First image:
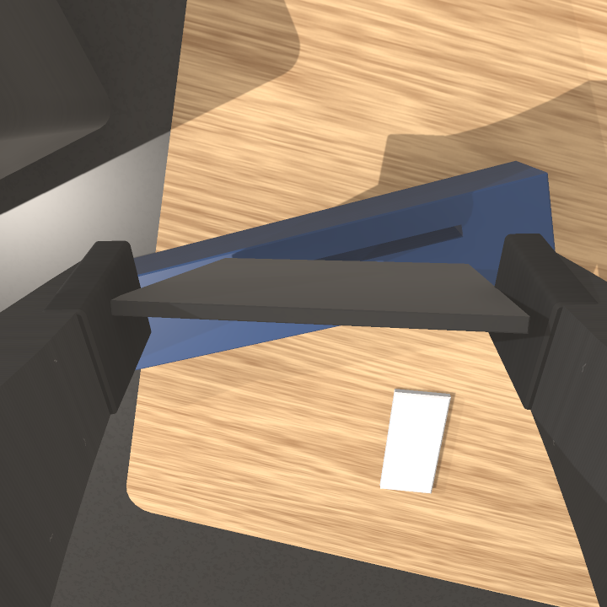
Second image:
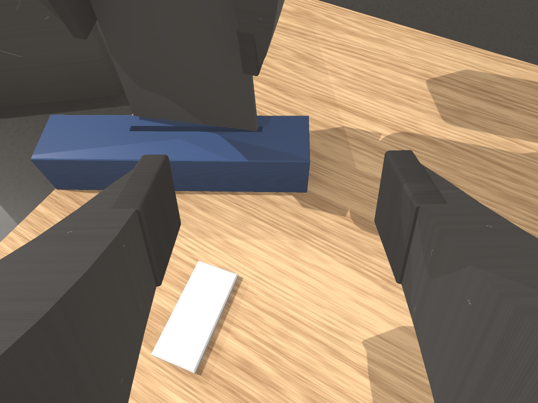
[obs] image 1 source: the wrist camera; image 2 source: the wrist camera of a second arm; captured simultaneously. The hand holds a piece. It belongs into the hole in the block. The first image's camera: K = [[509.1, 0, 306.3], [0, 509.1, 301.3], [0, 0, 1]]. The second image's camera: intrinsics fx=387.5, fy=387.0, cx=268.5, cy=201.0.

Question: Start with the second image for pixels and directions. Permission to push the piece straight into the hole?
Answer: Not yet. Swing the piece's rear end 12° to the near side, pivoting on its leading end. Turn it 14° counterclockwise, as seen from its rear end. Then slide it straight in.
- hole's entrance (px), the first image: [342, 259]
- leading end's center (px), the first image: [342, 265]
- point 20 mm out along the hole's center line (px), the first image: [342, 284]
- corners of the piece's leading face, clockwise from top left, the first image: [226, 257], [467, 263], [466, 273], [226, 266]
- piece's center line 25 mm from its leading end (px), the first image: [331, 280]
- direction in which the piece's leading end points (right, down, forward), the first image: [0.16, -0.20, 0.97]
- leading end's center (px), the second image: [193, 121]
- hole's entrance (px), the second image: [195, 128]
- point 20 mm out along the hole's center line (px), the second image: [187, 97]
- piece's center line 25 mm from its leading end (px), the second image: [181, 73]
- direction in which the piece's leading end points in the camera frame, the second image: [0.07, 0.69, 0.72]
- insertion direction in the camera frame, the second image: [0.03, 0.53, 0.85]
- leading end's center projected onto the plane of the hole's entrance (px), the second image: [195, 129]
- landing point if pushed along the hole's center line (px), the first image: [342, 259]
